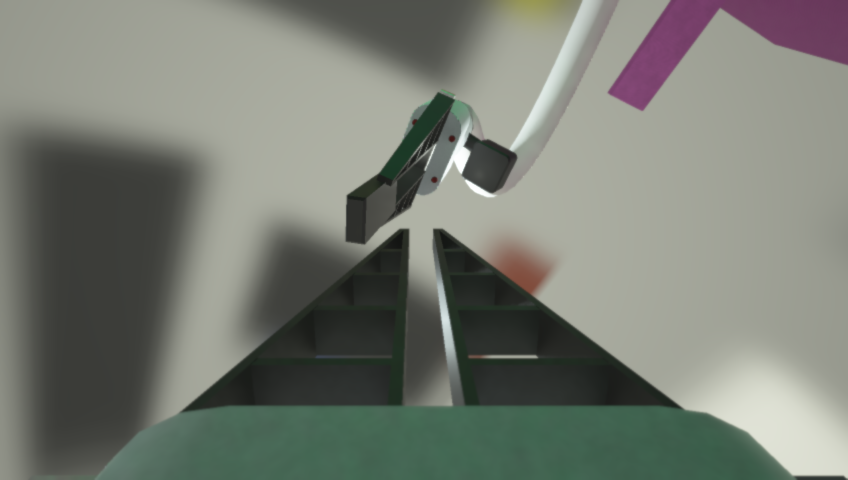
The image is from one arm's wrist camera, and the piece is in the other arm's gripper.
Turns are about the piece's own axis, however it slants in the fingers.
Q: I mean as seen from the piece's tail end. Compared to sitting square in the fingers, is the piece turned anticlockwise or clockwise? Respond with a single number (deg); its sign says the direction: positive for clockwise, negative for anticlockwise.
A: 18

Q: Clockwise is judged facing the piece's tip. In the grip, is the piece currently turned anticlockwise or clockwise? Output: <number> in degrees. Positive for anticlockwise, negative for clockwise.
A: 18

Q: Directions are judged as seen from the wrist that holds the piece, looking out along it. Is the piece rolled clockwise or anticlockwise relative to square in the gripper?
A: clockwise

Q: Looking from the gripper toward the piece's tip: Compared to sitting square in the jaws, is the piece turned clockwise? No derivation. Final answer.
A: yes
